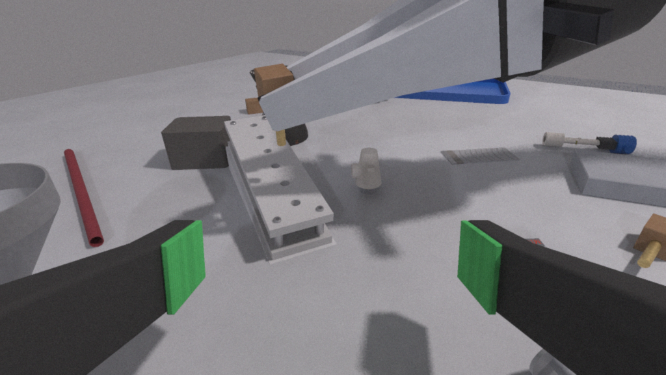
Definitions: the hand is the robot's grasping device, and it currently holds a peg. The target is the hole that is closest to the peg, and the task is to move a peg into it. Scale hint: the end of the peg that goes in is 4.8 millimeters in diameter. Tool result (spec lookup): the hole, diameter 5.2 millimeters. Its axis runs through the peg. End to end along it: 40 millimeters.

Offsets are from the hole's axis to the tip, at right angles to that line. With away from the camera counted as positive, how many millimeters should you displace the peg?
-2.1 mm

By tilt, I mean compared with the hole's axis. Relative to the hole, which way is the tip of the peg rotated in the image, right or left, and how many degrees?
Right, 3 degrees

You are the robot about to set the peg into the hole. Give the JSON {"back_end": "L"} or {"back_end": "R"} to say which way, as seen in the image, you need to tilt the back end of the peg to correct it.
{"back_end": "R"}
